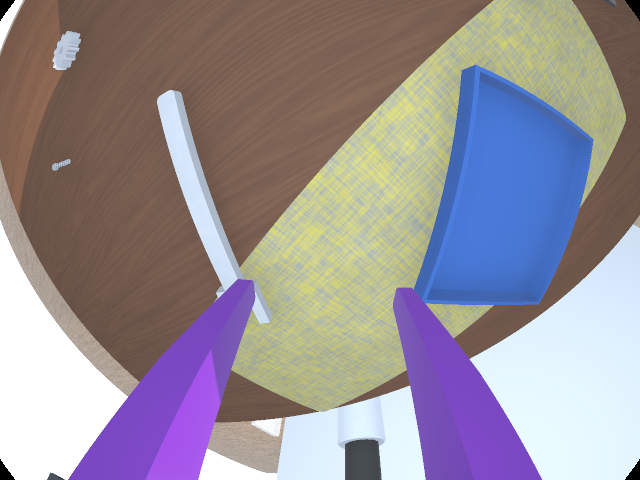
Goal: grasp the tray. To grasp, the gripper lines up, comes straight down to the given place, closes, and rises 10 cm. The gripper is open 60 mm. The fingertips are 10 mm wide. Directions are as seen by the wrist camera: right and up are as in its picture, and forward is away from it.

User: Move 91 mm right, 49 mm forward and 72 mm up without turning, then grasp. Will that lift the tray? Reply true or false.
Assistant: true

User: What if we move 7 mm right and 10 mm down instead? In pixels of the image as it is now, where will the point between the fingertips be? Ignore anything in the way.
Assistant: (339, 315)
